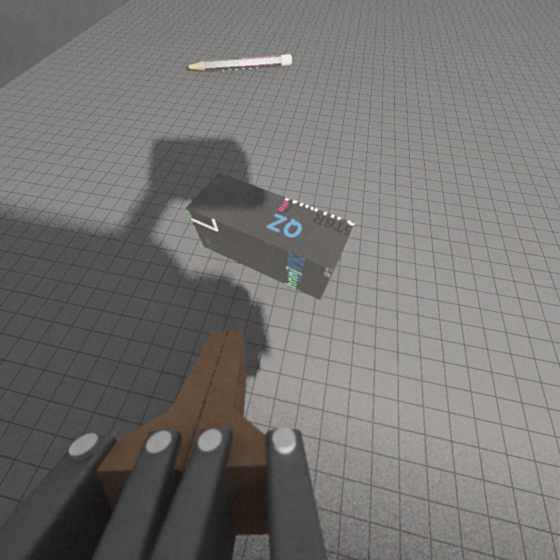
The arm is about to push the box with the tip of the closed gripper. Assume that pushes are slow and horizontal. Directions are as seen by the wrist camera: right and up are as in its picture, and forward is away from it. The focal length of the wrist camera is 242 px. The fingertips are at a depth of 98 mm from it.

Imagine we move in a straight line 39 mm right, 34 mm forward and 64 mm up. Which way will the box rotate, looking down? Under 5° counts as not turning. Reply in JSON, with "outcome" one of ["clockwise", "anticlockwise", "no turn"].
{"outcome": "anticlockwise"}

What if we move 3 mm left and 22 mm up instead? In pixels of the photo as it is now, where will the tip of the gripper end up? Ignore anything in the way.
(222, 301)

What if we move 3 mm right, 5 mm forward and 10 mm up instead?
(238, 329)

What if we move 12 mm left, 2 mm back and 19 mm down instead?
(199, 405)
